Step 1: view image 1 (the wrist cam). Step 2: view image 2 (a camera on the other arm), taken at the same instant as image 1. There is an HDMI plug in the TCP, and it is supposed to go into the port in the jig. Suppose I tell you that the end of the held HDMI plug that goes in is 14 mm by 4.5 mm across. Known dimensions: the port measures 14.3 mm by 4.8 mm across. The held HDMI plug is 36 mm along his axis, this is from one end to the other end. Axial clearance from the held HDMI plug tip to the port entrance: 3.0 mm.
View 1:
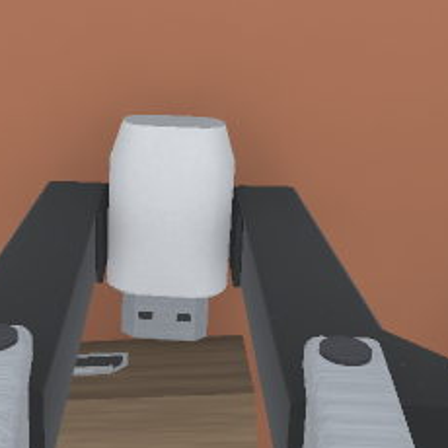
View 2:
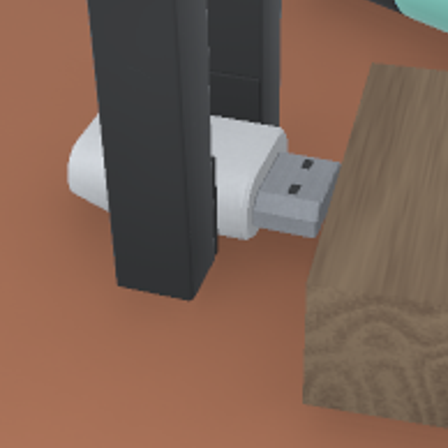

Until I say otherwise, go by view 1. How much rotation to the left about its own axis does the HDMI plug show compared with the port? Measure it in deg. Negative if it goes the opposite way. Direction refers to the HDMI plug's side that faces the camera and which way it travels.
1
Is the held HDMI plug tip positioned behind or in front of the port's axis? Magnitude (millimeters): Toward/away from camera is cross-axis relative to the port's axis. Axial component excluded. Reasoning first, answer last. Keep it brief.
View 1: leading end at (163,333), port at (78,364)
View 2: leading end at (330,195), port at (336,239)
Let g be the gap along the axis, d the offset away from view 1's camera, and s the offset to the right in view 1
s ≈ 14.4 mm
In view 1 it looks 3.3 mm out along the axis: 0.87 g + 0.49 d - 0.03 s = 3.3
In view 2 it looks -5.9 mm across the axis (down is positive): 0.84 d - 0.54 s = -5.9
Solving: g = 3.0 mm, d = 2.2 mm
Final answer: Behind, 2.2 mm
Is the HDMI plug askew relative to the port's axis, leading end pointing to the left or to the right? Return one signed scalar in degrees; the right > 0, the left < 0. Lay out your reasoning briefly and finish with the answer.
Leading end at (163,333)
30 mm back along its center line: (172,158)
If it were straight, that would be at (151,159)
The difference has a component of 20.8 px to the right
At about 6.43 px/mm, that's 20.8 / 6.43 = 3.2 mm
Its tail end leans asin(3.2 / 30) = 6° that way, so its leading end points to the left
Final answer: -6
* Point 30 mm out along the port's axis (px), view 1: (60,190)
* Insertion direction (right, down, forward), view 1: [0.08, 0.96, 0.26]
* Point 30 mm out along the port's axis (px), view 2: (109,207)
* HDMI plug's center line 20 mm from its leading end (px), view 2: (194,169)
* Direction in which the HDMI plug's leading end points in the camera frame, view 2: [0.94, 0.17, -0.31]
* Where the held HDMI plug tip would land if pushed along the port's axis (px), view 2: (352,198)
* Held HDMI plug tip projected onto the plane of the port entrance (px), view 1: (164,350)
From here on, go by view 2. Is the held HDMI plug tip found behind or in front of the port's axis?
Behind
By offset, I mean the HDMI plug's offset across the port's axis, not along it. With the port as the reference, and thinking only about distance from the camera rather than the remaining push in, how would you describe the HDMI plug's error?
Further from the camera than the target
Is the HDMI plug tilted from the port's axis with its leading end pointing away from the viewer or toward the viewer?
Toward
